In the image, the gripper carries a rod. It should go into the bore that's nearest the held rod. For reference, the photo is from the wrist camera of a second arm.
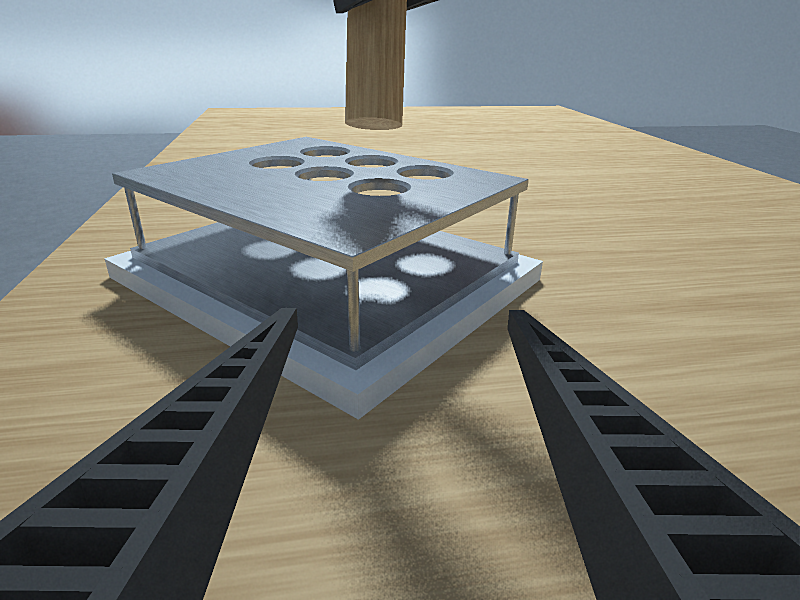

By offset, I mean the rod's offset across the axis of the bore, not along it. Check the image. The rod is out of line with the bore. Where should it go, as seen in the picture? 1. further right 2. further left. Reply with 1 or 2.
1
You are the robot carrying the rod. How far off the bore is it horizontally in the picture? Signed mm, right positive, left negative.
-3 mm
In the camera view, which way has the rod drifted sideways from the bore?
To the left
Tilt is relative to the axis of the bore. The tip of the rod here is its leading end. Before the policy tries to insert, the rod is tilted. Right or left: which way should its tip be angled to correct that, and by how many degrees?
Right, 2.0 degrees
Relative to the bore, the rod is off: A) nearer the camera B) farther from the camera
B
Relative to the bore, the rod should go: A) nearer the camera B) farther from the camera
A
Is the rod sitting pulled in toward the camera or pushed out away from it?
Pushed out away from the camera, 4 mm.
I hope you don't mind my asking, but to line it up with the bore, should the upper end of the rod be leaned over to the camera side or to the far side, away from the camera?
Camera side
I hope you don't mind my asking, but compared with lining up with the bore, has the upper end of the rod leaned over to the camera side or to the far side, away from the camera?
Far side
